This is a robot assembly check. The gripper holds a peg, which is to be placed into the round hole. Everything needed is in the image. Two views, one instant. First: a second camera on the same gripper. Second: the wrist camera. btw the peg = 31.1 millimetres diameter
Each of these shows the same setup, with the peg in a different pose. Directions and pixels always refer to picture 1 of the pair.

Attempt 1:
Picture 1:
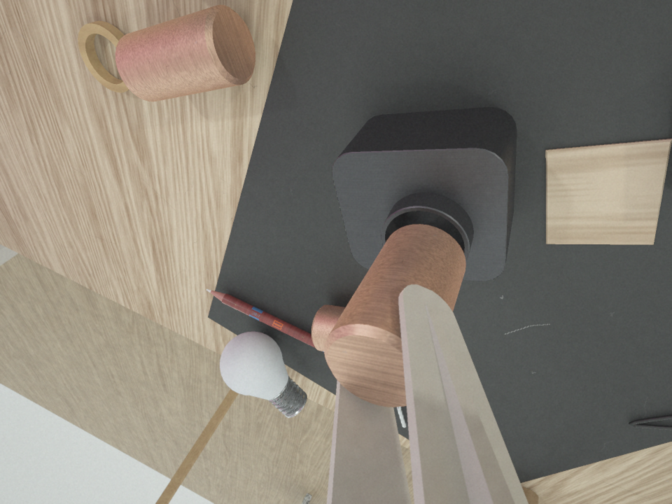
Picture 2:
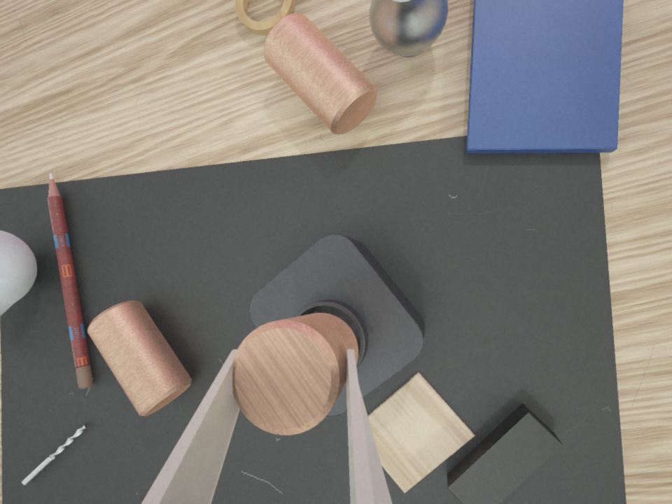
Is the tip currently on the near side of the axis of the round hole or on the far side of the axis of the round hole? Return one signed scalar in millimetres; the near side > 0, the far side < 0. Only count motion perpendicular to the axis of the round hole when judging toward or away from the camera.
-0.1

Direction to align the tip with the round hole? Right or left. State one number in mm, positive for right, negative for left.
-2.2

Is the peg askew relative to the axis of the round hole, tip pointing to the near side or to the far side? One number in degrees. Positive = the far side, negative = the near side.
6

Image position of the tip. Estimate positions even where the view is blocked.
(424, 257)

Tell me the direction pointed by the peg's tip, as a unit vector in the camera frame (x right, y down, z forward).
[0.40, -0.53, 0.75]

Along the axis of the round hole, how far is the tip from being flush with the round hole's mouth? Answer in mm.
6.9 mm

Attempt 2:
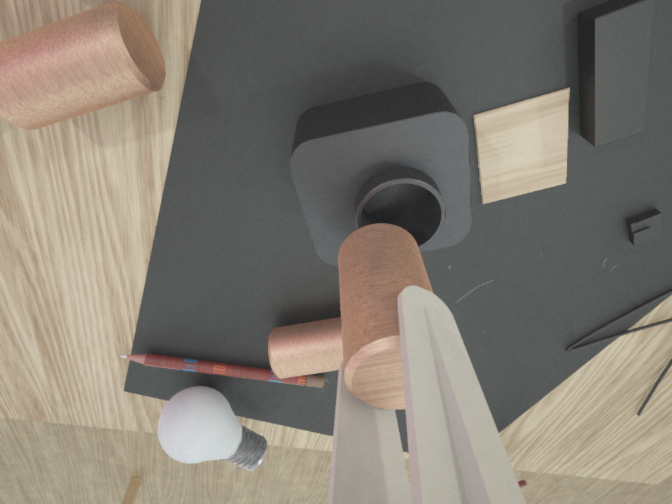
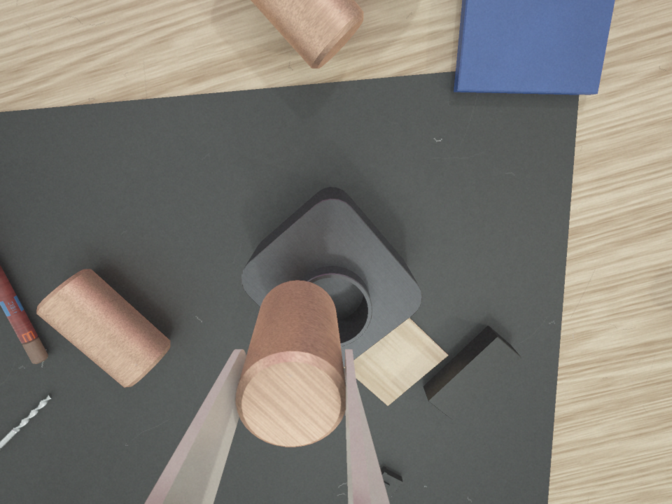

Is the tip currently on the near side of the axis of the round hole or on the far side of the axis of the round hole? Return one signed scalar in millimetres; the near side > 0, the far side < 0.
-8.6

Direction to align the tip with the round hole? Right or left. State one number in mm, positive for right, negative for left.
11.3

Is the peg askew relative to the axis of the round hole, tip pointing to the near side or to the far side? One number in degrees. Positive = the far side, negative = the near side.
2

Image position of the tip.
(377, 254)

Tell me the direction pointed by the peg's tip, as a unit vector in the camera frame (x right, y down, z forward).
[-0.03, -0.58, 0.82]

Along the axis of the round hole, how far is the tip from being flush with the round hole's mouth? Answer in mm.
8.2 mm
